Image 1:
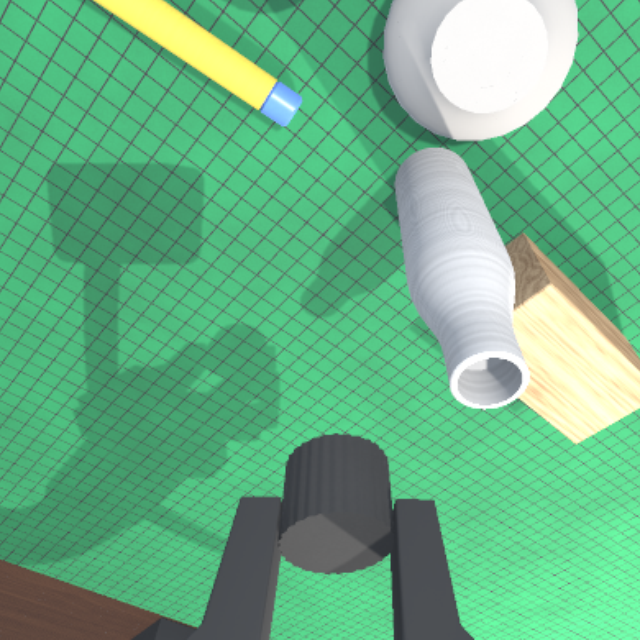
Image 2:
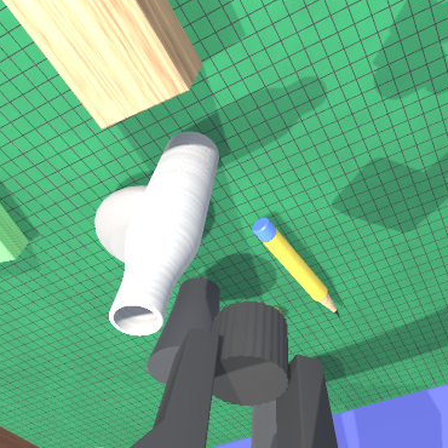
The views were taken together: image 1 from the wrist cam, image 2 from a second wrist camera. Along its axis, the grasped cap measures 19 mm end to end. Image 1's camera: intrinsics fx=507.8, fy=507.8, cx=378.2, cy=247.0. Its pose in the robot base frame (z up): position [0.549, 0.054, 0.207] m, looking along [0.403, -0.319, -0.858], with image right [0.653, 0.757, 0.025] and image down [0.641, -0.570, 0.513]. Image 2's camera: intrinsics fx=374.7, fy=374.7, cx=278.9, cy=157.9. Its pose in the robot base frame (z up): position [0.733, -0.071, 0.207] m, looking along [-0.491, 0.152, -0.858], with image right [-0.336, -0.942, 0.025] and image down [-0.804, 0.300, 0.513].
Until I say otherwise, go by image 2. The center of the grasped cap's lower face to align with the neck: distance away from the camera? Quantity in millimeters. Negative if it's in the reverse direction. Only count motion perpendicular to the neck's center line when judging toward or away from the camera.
+15.3

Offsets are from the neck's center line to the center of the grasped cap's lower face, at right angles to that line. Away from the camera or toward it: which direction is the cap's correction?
Away from the camera.

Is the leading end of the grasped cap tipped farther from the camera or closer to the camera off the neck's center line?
farther

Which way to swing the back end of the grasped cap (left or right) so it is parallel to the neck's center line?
right

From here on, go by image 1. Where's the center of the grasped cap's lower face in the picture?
[337, 466]

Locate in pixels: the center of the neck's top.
[489, 382]

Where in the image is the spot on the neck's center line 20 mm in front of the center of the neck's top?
[510, 453]

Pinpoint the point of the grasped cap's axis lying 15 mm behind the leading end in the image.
[337, 526]

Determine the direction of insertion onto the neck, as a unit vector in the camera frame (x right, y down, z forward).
[-0.03, -0.51, 0.86]

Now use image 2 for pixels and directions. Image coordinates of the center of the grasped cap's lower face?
[250, 326]

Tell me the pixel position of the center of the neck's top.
[135, 319]

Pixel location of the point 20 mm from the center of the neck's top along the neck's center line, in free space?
[116, 375]

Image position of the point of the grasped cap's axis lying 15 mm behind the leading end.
[247, 369]

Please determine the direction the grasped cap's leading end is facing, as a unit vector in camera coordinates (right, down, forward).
[0.00, -0.48, 0.88]

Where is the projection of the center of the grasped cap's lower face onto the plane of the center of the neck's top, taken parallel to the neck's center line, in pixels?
[251, 307]

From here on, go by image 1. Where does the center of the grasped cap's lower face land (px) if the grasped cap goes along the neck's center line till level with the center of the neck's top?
[338, 441]
